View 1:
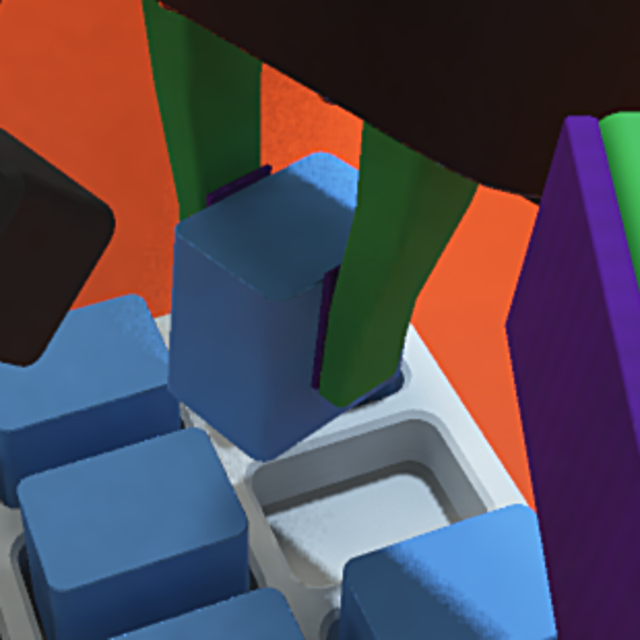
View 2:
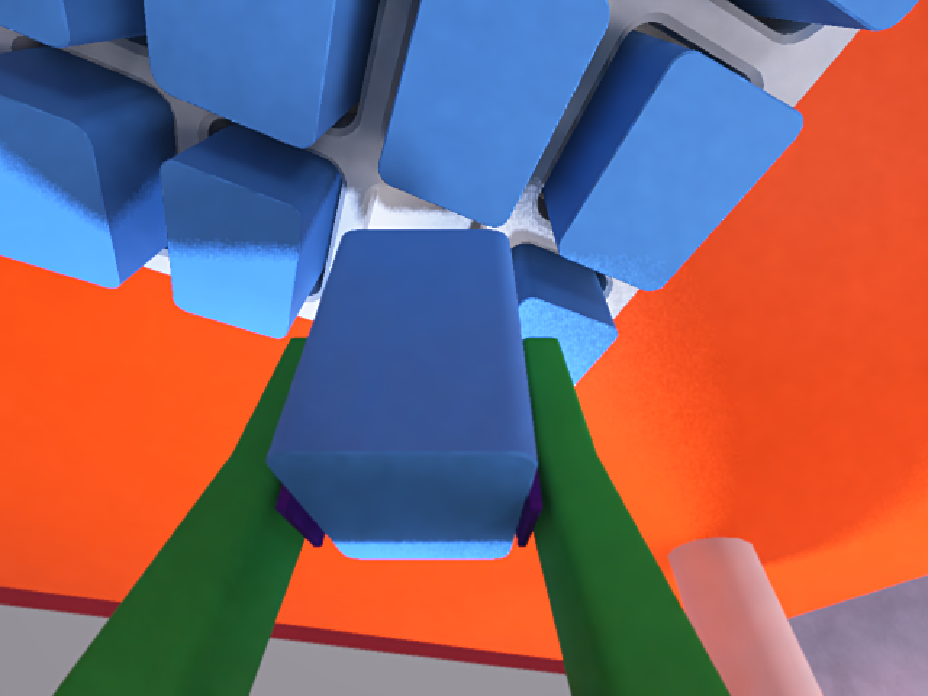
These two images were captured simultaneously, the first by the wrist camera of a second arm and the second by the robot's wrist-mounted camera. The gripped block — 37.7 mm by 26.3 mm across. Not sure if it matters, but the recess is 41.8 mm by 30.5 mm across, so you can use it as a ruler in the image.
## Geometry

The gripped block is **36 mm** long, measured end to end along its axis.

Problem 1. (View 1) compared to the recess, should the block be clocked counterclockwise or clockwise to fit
clockwise
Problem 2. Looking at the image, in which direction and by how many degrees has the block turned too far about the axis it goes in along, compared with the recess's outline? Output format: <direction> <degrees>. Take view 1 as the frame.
counterclockwise 22
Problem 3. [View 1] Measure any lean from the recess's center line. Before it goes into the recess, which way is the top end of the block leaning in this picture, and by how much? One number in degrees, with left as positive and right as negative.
-3°
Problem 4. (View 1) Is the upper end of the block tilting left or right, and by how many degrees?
Right, 3 degrees
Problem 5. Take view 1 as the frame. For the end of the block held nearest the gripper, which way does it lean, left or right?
right
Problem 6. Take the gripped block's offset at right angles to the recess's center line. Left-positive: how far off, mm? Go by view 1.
17 mm
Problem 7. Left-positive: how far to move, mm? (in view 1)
-17 mm
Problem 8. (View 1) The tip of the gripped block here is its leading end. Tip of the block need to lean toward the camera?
No
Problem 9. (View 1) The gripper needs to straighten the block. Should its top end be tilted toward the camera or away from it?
toward
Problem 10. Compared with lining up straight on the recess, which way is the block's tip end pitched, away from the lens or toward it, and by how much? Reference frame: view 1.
Toward the lens, 7°
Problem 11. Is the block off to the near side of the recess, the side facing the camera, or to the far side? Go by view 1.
near
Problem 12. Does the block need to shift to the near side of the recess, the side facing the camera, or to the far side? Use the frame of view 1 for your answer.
far
